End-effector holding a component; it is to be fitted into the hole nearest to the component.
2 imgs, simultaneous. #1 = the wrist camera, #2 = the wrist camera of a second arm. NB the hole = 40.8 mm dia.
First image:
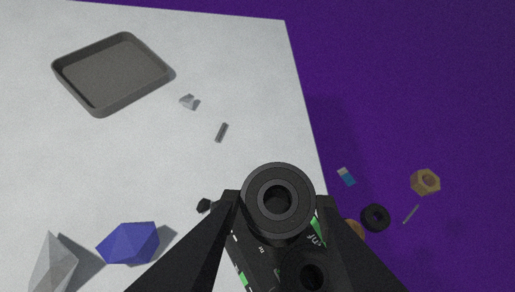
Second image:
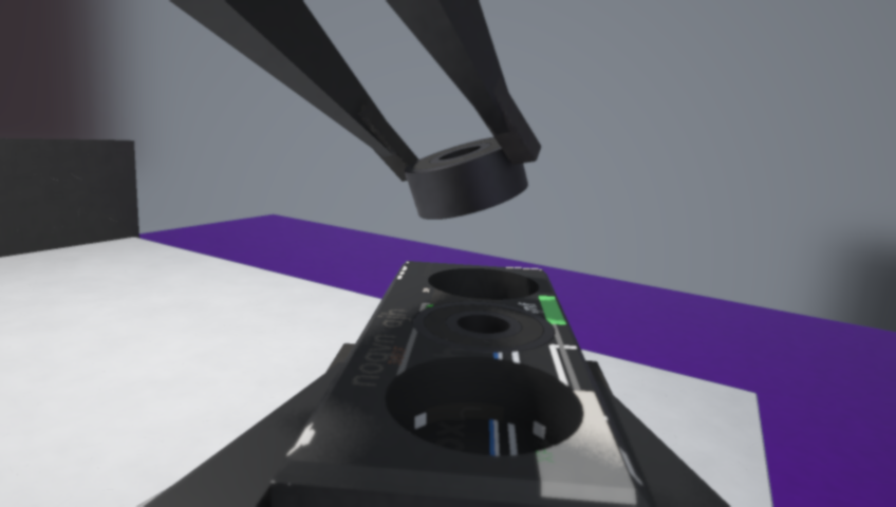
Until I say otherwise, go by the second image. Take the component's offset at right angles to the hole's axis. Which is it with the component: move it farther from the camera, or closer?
Move it closer to the camera, 1.1 mm.
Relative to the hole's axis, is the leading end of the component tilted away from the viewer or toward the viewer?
away
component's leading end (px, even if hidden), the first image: (277, 202)
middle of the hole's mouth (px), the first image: (275, 215)
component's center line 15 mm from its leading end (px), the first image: (277, 199)
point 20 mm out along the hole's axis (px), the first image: (282, 205)
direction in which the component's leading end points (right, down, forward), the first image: [0.05, 0.26, 0.96]
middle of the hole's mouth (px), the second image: (483, 282)
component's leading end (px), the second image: (472, 198)
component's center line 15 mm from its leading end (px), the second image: (461, 157)
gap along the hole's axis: 30.4 mm
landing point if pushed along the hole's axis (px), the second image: (467, 280)
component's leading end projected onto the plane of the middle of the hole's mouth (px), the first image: (267, 218)
